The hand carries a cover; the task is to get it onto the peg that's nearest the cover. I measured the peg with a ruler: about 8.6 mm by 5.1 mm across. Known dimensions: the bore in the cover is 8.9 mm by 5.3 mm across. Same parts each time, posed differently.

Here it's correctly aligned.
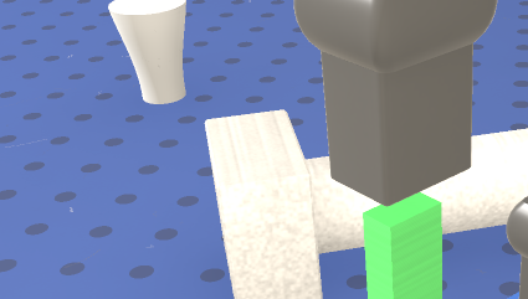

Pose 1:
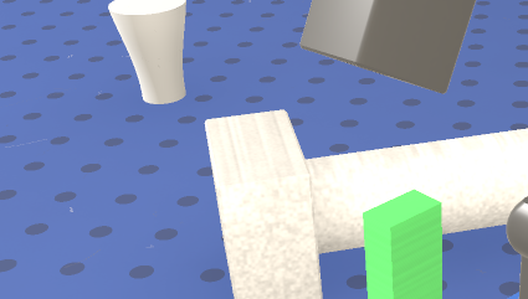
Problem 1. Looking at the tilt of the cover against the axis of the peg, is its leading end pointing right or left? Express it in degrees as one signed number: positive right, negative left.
-20

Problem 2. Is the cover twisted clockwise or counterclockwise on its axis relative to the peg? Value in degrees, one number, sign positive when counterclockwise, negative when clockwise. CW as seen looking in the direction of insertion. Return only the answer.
-1

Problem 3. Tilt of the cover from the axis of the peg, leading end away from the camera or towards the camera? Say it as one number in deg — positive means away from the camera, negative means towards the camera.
-21

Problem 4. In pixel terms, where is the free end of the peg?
[402, 207]

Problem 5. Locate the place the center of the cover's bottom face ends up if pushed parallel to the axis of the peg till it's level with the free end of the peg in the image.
[380, 217]

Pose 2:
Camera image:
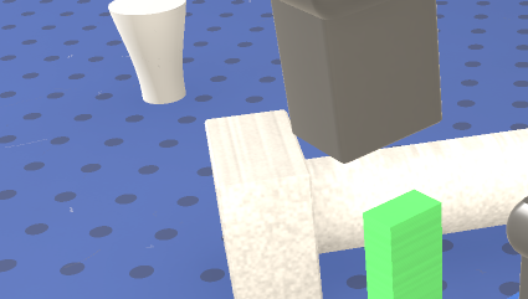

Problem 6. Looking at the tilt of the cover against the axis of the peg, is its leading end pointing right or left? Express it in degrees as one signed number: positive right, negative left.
3

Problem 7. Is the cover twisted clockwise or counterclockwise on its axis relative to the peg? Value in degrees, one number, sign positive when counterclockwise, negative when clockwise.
-4

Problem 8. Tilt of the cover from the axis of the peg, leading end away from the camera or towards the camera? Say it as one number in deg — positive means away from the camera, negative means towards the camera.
3

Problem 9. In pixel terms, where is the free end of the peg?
[402, 207]

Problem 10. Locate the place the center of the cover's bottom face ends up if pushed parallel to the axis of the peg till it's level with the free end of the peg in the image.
[372, 221]

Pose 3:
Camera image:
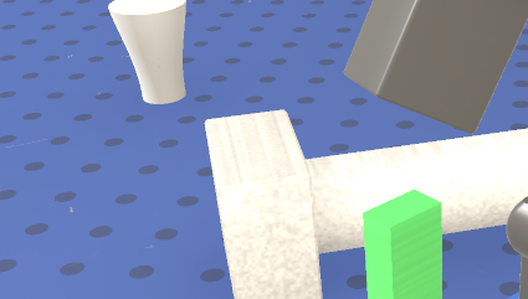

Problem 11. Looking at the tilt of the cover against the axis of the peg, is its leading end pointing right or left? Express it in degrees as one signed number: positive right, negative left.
-26

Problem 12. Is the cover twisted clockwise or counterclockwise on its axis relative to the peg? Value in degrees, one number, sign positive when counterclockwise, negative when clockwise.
-18

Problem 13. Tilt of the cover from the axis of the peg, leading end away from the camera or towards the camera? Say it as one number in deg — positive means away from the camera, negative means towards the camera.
-17

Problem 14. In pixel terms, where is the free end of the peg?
[402, 207]

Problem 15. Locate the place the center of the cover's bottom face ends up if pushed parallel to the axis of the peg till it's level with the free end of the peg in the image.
[410, 200]

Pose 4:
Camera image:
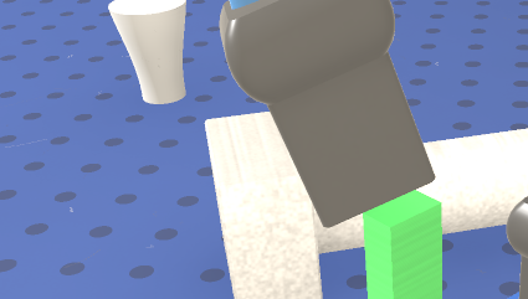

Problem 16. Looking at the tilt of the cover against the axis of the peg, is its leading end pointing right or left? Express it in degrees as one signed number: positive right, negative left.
18

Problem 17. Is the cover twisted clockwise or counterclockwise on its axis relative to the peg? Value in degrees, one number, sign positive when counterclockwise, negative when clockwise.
-28

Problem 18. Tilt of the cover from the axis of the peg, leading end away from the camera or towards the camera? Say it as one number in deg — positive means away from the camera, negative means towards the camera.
-3

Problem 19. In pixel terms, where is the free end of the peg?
[402, 207]

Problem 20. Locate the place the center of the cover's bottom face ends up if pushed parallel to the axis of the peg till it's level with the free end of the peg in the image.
[374, 218]
